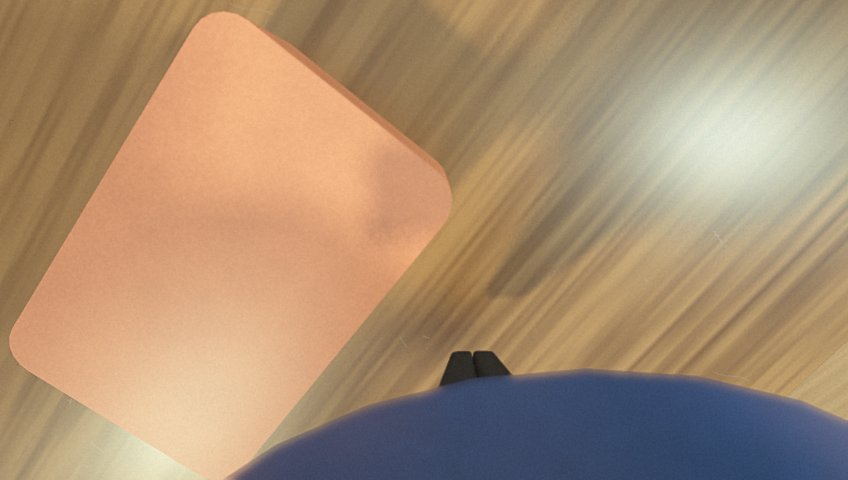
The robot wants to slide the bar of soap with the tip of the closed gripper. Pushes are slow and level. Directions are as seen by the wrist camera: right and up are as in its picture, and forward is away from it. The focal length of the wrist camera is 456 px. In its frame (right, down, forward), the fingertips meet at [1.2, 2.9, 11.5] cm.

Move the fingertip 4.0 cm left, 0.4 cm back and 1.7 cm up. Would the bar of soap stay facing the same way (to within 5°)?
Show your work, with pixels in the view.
The push goes from [472, 356] to [310, 289].
In the view, it goes mostly left.
The center of mass is at [245, 259].
The push's line passes through the center of mass.
Pushing left, through the center of mass, slides it with almost no turn.
Answer: Yes.

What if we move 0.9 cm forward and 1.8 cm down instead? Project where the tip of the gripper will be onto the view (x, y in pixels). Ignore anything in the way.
[468, 414]
